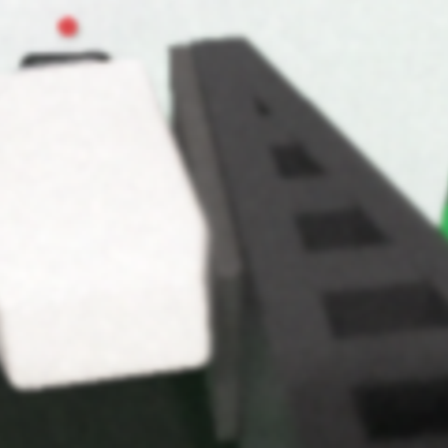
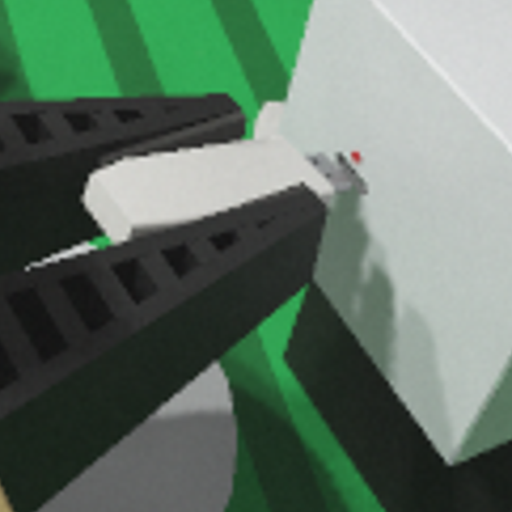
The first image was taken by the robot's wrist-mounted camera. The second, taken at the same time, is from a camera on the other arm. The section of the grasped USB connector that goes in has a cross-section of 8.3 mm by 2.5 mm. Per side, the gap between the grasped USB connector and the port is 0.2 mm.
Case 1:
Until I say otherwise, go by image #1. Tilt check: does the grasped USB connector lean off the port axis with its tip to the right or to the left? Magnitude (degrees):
Left, 2 degrees

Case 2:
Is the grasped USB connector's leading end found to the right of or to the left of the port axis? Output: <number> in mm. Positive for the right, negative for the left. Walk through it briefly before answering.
Tip at [55, 76], port at [66, 65]
Gap along the axis ≈ 2.6 mm
Pushed straight in, it lands at [54, 60]
Its miss has a component of 11.8 px to the left
Scale that way ≈ 11.1 px/mm
Offset = 11.8 / 11.1 = 1.1 mm
Final answer: -1.1

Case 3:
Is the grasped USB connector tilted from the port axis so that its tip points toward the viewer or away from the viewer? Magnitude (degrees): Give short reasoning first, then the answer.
Tip at [55, 76]
30 mm back along its center line: [85, 229]
If it were straight, that would be at [76, 318]
The difference has a component of 78.3 px toward the viewer
At about 10.58 px/mm, that's 78.3 / 10.58 = 7.4 mm
Its tail end leans asin(7.4 / 30) = 14° that way, so its tip points away from the viewer
Final answer: Away, 14 degrees

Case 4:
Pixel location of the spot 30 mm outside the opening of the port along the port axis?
[89, 298]

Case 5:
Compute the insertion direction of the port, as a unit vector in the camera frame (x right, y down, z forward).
[-0.08, -0.59, 0.80]

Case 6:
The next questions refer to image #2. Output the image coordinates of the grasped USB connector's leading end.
[334, 171]

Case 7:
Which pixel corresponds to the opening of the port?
[351, 174]

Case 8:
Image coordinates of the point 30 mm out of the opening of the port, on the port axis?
[188, 231]

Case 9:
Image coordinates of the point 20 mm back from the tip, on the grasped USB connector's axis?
[236, 189]

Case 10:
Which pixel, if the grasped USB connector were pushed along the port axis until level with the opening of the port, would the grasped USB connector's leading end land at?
[348, 167]
